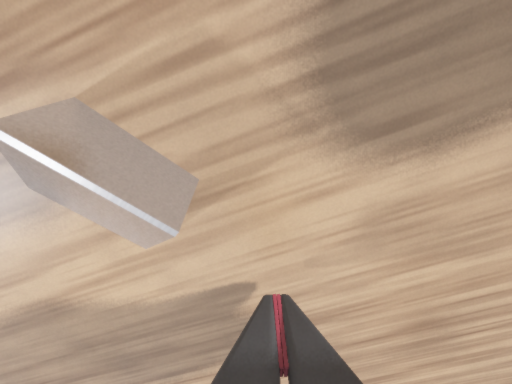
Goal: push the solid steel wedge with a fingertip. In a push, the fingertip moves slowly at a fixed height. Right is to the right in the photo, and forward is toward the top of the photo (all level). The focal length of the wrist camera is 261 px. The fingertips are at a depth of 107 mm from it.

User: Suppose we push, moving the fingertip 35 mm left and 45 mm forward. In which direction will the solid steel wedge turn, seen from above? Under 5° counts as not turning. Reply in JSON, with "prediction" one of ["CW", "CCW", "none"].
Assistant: {"prediction": "CCW"}
